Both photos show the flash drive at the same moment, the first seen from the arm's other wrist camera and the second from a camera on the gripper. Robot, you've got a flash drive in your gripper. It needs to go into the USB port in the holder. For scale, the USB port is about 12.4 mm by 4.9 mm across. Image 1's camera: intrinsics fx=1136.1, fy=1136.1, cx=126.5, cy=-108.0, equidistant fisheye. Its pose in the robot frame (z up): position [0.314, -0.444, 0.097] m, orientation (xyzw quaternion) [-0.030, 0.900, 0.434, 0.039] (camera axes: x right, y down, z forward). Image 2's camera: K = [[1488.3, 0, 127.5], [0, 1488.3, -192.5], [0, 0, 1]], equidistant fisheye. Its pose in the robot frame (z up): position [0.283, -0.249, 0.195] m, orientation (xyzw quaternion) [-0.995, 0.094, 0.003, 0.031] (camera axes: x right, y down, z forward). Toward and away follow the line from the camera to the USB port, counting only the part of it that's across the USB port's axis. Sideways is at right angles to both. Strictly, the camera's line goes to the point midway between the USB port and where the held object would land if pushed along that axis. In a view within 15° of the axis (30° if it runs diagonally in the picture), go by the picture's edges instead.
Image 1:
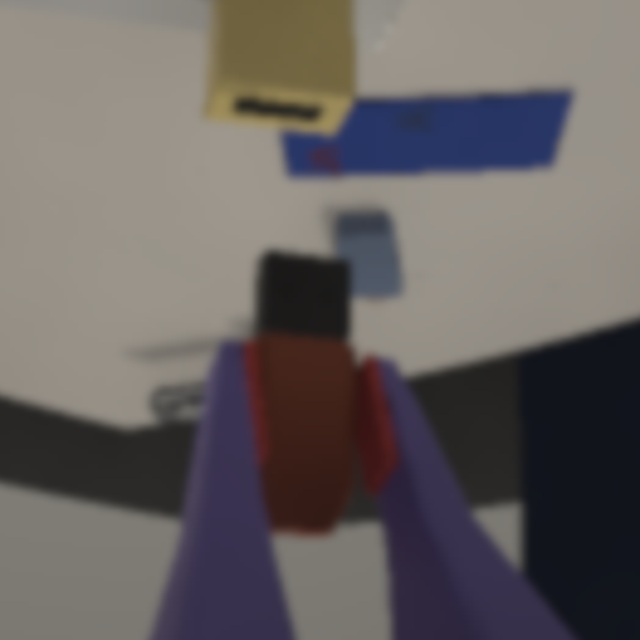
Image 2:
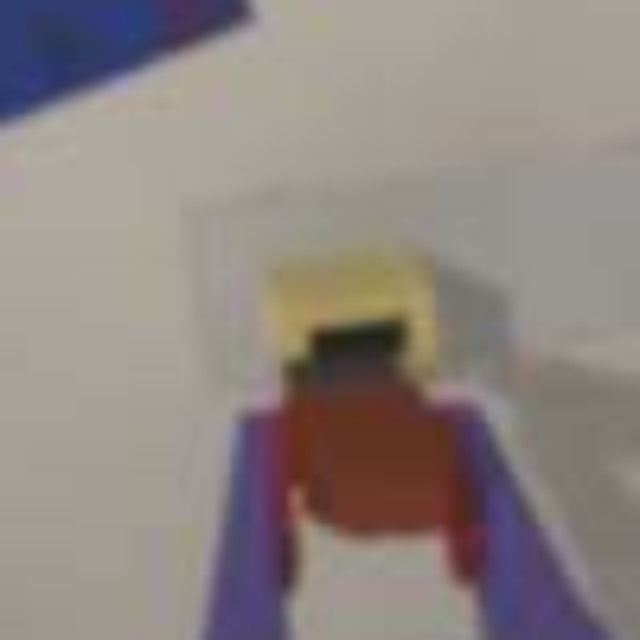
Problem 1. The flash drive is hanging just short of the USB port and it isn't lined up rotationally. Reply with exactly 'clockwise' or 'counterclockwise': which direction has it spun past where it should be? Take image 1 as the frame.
clockwise
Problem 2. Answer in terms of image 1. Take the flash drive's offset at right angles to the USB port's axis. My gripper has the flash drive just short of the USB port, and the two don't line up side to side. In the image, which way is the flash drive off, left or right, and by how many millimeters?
Right, 4 mm
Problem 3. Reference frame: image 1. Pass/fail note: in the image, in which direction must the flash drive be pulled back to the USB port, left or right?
Left
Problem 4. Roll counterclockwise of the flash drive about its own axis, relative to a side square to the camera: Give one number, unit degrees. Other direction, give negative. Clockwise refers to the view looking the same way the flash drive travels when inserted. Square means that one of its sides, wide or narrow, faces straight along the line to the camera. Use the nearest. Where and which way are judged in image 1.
-19
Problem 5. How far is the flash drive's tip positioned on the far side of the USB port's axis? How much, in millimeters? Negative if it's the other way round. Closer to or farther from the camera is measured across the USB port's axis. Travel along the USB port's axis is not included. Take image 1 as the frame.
+4
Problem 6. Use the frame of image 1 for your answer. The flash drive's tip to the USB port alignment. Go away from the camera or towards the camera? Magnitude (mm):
4 mm towards
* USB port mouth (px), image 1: (277, 109)
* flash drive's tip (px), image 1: (303, 259)
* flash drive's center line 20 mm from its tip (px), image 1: (298, 405)
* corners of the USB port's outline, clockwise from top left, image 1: (236, 96), (326, 106), (317, 122), (230, 112)
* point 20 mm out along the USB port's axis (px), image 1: (273, 245)
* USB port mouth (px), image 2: (359, 342)
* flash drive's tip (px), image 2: (338, 376)
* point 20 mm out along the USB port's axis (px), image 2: (385, 395)
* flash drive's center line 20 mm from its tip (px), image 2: (365, 441)
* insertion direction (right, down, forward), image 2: [0.01, 0.06, 1.00]
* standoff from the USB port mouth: 20 mm
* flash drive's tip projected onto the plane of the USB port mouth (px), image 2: (317, 323)
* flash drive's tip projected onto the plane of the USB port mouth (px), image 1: (306, 123)
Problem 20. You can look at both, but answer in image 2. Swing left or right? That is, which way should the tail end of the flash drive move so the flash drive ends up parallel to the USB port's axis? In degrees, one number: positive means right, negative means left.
0
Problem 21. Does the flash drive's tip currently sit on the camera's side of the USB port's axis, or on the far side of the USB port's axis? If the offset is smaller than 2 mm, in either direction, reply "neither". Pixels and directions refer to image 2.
camera's side
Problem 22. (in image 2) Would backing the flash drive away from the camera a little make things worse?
No
